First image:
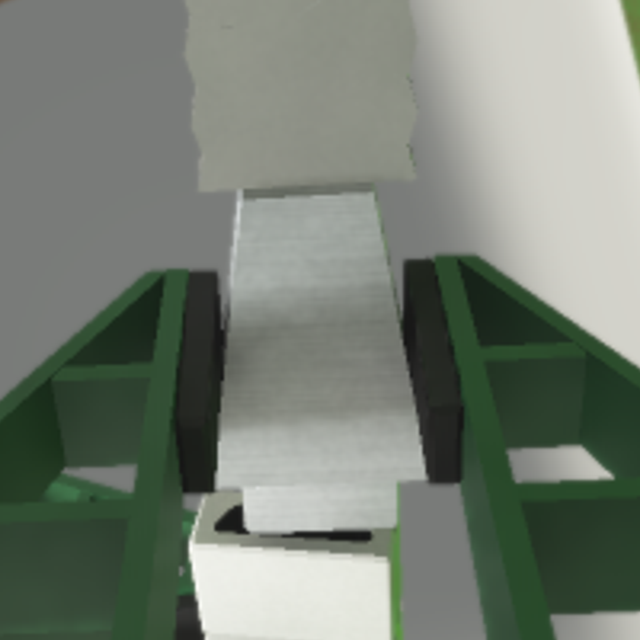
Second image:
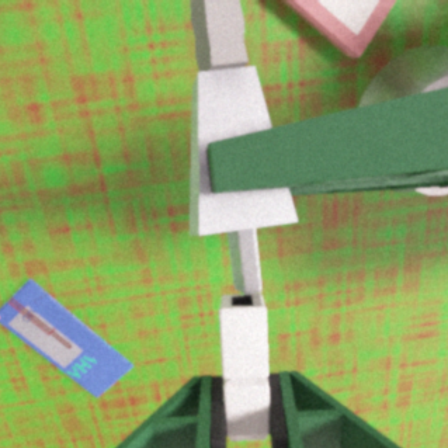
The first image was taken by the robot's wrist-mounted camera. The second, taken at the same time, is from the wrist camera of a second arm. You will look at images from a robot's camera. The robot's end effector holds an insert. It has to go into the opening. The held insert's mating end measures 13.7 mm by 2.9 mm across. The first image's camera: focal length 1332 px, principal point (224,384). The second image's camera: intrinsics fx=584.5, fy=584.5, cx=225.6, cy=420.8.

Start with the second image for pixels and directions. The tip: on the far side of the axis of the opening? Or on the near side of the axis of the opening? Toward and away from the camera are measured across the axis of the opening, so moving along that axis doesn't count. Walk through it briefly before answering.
The second image: tip at (246,290), opening at (241,300)
The first image: tip at (321,520), opening at (294,522)
Let g be the gap along the axis, d the offset away from the second image's camera, and s the offset to the right in the second image
s ≈ 1.0 mm
In the second image it looks 1.8 mm out along the axis: 0.99 g + 0.14 d = 1.8
In the first image it looks 2.5 mm across the axis (right is positive): 0.97 d - 0.22 s = 2.5
Solving: g = 1.4 mm, d = 2.8 mm
Answer: Far side
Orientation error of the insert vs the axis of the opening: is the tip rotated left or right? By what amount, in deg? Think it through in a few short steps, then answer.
Tip at (246,290)
30 mm back along its center line: (225,108)
If it were straight, that would be at (238,106)
The difference has a component of 13.1 px left
At about 6.01 px/mm, that's 13.1 / 6.01 = 2.2 mm
Its tail end leans asin(2.2 / 30) = 4° that way, so its tip points right
Answer: Right, 4°
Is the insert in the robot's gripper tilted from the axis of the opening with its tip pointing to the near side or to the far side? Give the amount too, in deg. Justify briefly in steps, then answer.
Tip at (246,290)
30 mm back along its center line: (225,108)
If it were straight, that would be at (238,106)
The difference has a component of 0.3 px to the far side
At about 1.02 px/mm, that's 0.3 / 1.02 = 0.3 mm
Its tail end leans asin(0.3 / 30) = 1° that way, so its tip points to the near side
Answer: Near side, 1°
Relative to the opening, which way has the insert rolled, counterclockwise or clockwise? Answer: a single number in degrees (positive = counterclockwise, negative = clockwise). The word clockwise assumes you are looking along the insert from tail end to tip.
10
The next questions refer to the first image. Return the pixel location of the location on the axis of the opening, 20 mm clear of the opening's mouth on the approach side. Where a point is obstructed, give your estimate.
(278,348)
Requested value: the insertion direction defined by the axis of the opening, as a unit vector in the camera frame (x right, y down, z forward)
[0.10, 0.78, 0.62]
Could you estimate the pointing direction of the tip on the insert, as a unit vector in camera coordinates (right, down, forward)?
[0.08, 0.82, 0.56]
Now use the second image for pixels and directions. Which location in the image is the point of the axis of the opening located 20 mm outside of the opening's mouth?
(236,180)
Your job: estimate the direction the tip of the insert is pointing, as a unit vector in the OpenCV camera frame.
[0.13, 0.94, 0.32]
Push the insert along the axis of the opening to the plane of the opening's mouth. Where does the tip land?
(247,298)
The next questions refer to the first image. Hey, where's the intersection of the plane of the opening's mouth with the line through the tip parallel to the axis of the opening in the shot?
(322,532)
